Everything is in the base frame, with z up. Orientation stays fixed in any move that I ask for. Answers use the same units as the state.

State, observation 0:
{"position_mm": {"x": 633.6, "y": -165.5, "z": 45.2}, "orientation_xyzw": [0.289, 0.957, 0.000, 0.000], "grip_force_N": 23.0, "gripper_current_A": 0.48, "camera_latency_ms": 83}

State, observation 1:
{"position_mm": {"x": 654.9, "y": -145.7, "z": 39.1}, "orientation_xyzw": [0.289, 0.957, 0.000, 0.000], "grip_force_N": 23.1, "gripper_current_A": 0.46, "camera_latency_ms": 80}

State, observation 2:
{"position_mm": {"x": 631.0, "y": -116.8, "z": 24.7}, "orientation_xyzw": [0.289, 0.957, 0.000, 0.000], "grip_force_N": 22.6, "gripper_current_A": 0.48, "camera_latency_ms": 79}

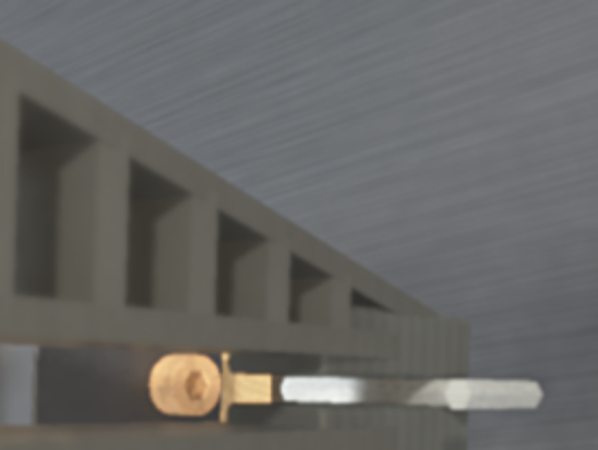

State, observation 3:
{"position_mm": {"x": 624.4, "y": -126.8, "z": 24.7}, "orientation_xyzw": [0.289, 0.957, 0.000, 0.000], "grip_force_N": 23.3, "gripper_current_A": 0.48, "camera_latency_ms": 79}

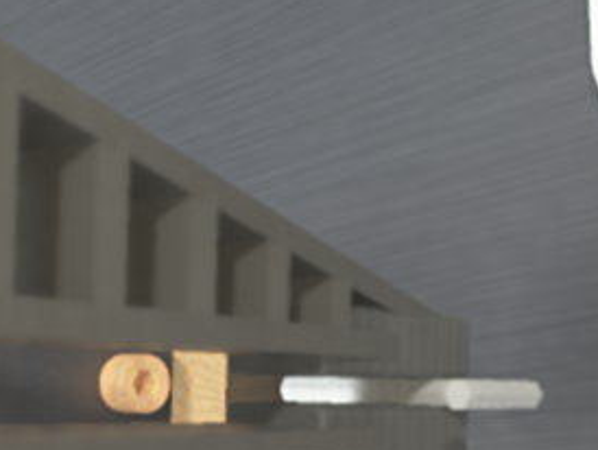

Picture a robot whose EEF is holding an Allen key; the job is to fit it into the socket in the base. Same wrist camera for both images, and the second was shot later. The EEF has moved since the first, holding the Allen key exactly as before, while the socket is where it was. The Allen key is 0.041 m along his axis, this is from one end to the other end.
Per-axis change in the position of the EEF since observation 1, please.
{"x": -30.5, "y": 18.9, "z": -14.4}
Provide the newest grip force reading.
23.3 N
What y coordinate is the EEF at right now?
-126.8
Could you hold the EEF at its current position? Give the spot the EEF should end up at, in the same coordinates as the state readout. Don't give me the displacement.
{"x": 624.4, "y": -126.8, "z": 24.7}
